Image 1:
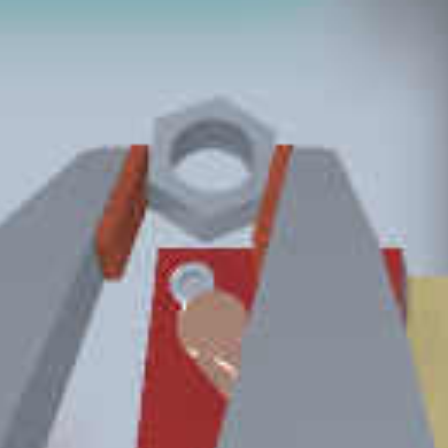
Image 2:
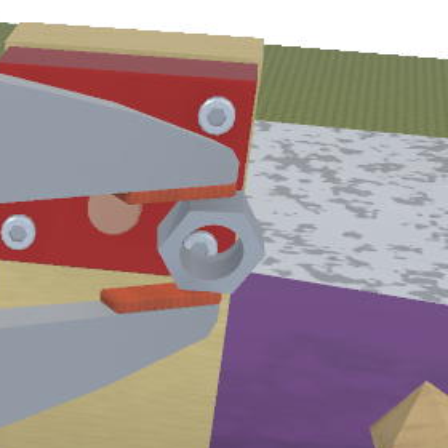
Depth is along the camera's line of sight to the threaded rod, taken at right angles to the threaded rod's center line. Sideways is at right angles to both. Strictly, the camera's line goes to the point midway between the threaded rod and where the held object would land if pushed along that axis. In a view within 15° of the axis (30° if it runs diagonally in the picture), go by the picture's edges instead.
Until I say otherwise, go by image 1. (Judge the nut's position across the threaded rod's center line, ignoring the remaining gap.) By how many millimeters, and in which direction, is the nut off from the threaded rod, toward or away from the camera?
12 mm away from the camera

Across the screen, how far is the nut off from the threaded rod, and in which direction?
8 mm to the right

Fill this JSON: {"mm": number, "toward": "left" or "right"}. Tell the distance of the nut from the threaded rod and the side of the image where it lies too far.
{"mm": 8, "toward": "right"}

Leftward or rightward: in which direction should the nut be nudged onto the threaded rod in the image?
Leftward

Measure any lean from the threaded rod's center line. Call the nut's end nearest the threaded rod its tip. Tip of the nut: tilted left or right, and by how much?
Left by 14°

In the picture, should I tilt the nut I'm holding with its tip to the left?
No

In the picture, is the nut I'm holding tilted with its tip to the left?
Yes
